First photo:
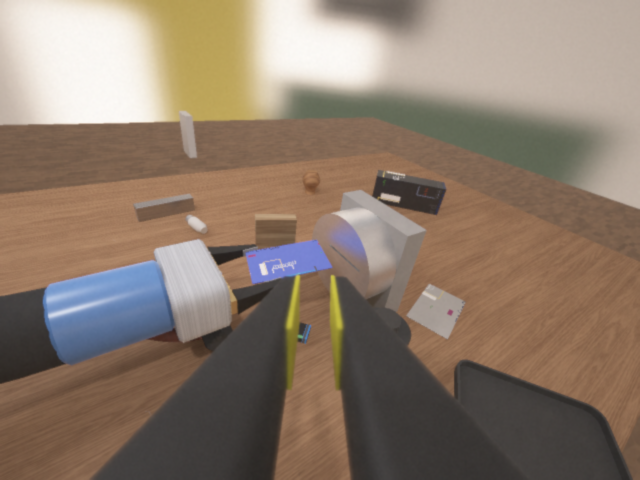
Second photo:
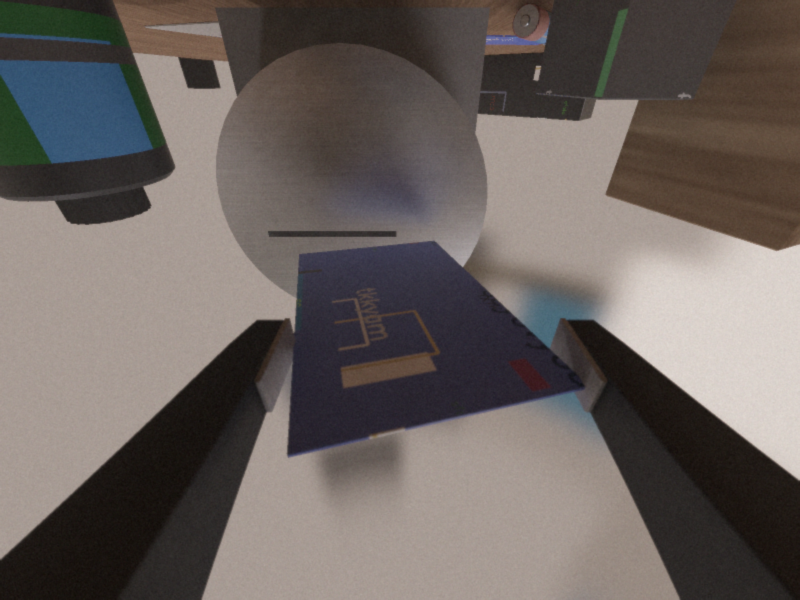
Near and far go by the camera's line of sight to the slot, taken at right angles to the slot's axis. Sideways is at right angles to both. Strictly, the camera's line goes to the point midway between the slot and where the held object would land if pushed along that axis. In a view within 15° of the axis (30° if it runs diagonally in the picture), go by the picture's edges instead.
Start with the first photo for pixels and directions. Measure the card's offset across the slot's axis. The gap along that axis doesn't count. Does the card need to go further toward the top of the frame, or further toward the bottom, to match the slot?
Further toward the bottom
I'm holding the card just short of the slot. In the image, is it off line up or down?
up
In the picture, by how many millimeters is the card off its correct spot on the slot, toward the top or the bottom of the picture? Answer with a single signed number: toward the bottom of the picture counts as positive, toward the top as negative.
-12 mm
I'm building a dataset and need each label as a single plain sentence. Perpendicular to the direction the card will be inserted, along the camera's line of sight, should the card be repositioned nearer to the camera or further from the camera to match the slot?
It should be repositioned nearer to the camera.
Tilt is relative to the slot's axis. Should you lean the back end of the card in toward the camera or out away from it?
toward
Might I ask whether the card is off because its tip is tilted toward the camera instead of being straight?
Yes
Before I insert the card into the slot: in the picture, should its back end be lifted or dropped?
Dropped
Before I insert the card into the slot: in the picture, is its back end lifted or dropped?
Lifted
